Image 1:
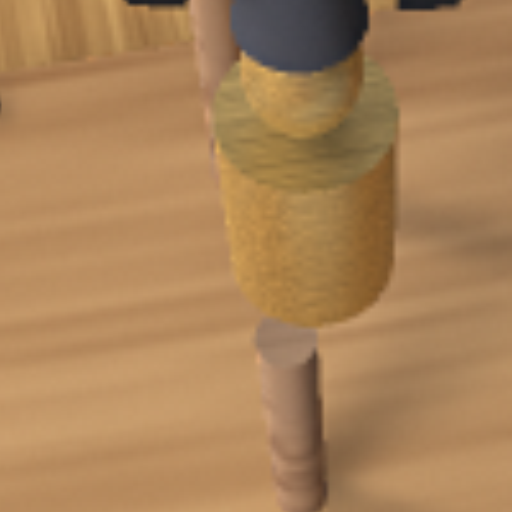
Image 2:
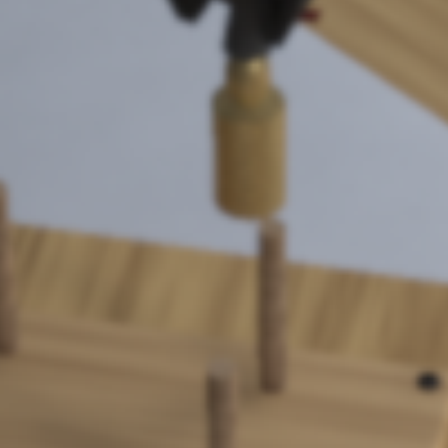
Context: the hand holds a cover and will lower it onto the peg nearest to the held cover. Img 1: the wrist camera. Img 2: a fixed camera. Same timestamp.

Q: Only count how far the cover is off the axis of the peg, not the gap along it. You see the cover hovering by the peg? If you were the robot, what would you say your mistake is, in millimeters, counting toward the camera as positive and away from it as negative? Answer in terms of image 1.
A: -3.7 mm
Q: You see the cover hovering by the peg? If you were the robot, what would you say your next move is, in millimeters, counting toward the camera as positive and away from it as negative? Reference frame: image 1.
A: +3.7 mm
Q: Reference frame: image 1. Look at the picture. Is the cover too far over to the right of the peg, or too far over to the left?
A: right
